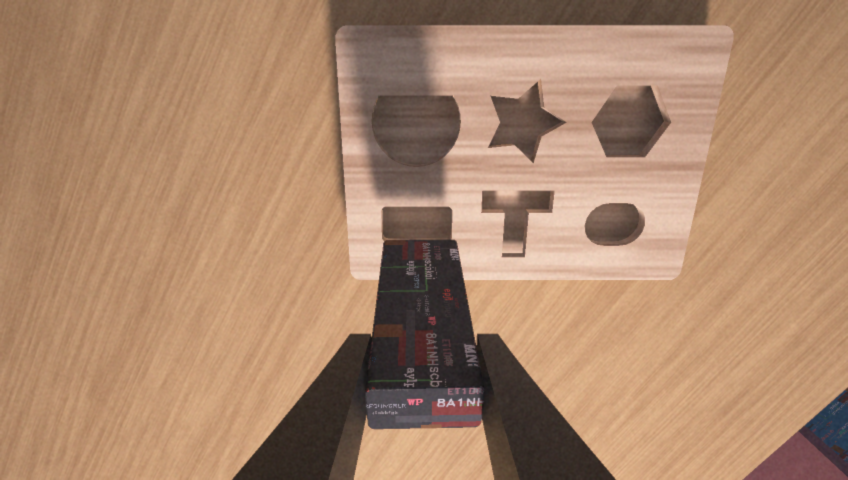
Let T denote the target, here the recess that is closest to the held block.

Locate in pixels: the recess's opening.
(416, 224)
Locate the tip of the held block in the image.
(420, 255)
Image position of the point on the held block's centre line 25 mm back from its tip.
(421, 290)
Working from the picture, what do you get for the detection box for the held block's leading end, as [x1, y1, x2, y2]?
[382, 238, 457, 272]
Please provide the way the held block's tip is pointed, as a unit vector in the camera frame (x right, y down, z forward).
[-0.02, -0.48, 0.87]
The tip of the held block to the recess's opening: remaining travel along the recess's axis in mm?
15.9 mm
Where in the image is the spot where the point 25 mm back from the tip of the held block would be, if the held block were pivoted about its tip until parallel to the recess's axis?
(419, 281)
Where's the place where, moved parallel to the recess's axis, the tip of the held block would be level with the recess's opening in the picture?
(420, 242)
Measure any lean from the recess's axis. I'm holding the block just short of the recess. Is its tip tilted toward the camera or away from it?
Toward the camera.
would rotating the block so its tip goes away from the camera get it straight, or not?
yes
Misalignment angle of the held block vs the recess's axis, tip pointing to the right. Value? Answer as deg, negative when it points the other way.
-1.6
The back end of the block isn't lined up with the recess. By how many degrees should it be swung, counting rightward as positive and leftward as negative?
-1.6°
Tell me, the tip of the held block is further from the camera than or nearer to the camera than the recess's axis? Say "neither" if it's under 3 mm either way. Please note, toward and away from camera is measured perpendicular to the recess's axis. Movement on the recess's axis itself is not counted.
Further
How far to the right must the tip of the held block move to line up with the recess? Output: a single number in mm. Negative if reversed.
-2.0
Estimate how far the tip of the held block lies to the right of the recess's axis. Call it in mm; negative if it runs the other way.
+2.0
